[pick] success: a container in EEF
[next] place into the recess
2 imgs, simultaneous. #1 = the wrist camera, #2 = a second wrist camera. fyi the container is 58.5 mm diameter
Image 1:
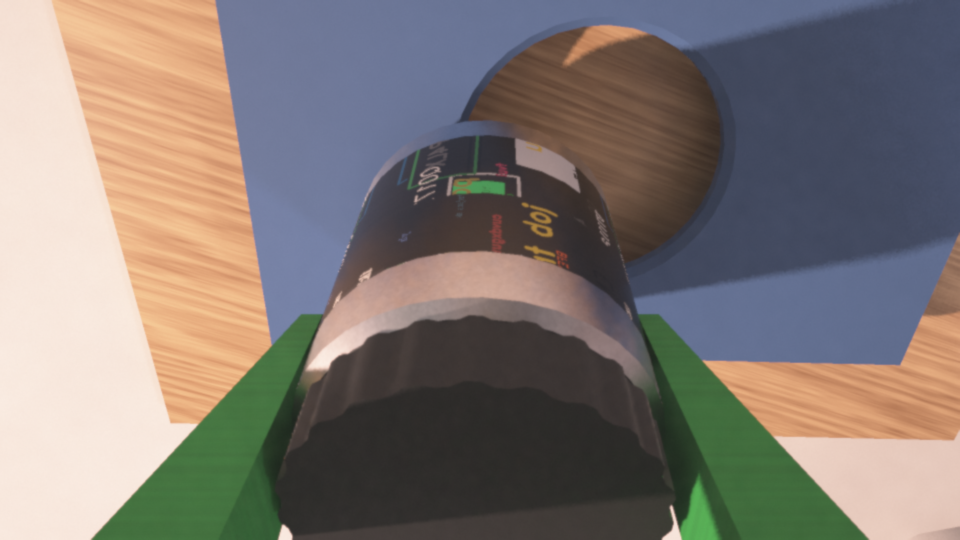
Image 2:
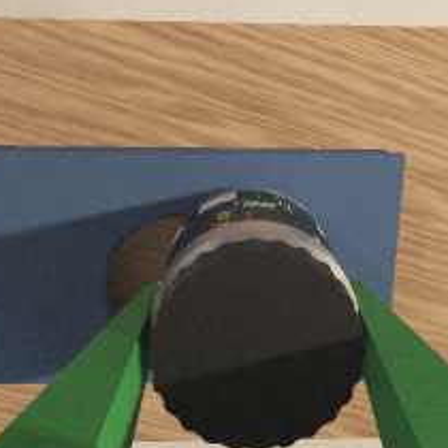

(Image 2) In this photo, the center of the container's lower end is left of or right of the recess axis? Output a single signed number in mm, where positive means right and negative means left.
23
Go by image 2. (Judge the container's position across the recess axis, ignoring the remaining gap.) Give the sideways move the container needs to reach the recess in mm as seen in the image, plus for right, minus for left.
-23 mm
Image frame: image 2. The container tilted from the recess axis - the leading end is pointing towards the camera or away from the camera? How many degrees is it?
away, 5.8°
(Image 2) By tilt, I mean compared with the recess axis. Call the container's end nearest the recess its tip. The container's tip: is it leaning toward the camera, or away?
away
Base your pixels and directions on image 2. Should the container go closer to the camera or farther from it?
Farther
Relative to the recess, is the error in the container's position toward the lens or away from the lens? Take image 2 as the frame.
Toward the lens
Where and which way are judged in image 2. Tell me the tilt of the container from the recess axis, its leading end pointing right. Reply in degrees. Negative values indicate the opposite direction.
-0.8
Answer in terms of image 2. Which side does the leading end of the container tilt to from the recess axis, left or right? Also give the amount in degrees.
left, 0.8°
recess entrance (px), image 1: (592, 166)
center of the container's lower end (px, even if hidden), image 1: (485, 233)
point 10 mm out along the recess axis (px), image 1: (599, 182)
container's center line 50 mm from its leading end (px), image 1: (479, 385)
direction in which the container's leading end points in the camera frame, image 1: [0.03, -0.58, 0.82]
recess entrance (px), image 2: (185, 292)
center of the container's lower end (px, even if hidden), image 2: (249, 261)
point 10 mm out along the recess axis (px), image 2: (183, 304)
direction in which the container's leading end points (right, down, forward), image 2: [-0.08, -0.24, 0.97]
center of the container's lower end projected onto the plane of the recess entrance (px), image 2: (249, 255)
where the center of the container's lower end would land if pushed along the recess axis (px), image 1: (485, 224)
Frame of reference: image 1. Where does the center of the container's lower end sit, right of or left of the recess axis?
left
